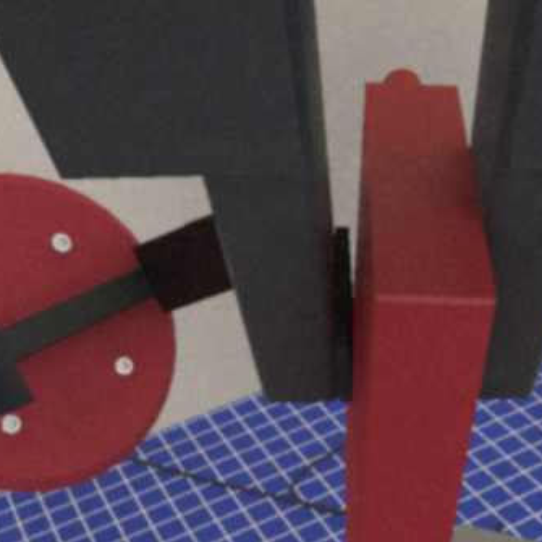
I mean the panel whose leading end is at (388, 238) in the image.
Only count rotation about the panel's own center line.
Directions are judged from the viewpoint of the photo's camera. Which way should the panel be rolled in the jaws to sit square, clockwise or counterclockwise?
Counterclockwise
